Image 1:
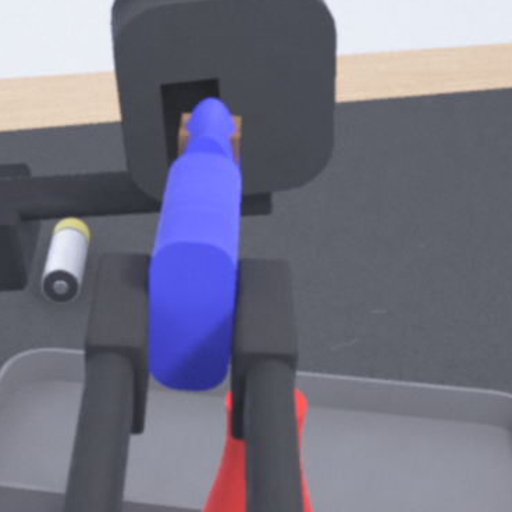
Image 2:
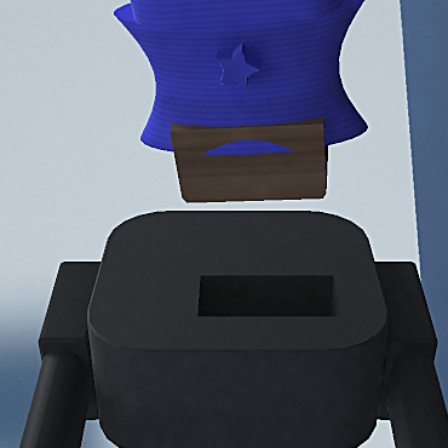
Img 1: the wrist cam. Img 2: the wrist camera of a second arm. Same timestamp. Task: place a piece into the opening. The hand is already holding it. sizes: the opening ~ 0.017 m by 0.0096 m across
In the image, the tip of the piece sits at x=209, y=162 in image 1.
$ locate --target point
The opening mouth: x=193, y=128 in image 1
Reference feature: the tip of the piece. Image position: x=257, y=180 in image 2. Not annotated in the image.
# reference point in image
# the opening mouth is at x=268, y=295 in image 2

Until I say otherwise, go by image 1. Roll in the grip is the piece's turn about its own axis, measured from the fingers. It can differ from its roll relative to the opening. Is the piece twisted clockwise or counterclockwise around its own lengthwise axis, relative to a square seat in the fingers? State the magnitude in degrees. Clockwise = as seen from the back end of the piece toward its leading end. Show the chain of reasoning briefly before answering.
Across its leading end, its midline runs from x=183, y=160 to x=236, y=163
Square in the fingers, that would run from x=183, y=160 to x=236, y=163
So it's rolled about 0°
Answer: 0°

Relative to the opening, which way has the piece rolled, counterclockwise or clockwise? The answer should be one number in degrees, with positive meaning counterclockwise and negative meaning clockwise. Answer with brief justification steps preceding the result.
Across its leading end, its midline runs from x=183, y=160 to x=236, y=163
Matched to the opening, that would run from x=183, y=163 to x=236, y=161
So it's rolled about 6° clockwise
Answer: -6

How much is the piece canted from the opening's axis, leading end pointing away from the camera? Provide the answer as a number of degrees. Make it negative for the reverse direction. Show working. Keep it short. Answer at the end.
Leading end at x=209, y=162
30 mm back along its center line: x=198, y=257
If it were straight, that would be at x=235, y=275
The difference has a component of 23.8 px closer to the camera
At about 6.27 px/mm, that's 23.8 / 6.27 = 3.8 mm
Its back end leans asin(3.8 / 30) = 7° that way, so its leading end points farther from the camera
Answer: 7

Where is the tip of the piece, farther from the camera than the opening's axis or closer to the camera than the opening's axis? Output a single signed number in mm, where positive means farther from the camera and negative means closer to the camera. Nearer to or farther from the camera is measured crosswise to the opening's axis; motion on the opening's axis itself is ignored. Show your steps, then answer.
Image 1: leading end at x=209, y=162, opening at x=193, y=128
Image 2: leading end at x=257, y=180, opening at x=268, y=295
Let g be the gap along the axis, d the offset away from image 1's camera, and s the offset to the right in image 1
s ≈ 1.4 mm
In image 1 it looks 5.6 mm out along the axis: 0.47 g + 0.88 d - 0.01 s = 5.6
In image 2 it looks 13.1 mm out along the axis: 0.85 g + 0.09 d + 0.51 s = 13.1
Solving: g = 14.7 mm, d = -1.5 mm
Answer: -1.5
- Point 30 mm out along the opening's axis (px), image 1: x=213, y=225
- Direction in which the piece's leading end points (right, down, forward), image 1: [0.09, -0.54, 0.84]
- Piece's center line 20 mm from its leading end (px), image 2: x=238, y=7
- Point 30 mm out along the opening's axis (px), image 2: x=274, y=46
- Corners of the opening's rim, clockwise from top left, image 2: x=200, y=275, x=333, y=275, x=341, y=316, x=197, y=316
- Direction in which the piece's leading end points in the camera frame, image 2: [0.11, 0.73, 0.68]
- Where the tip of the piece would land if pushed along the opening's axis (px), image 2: x=255, y=290
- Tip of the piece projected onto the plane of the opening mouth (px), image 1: x=199, y=119

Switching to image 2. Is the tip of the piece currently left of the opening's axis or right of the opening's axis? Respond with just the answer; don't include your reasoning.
Left
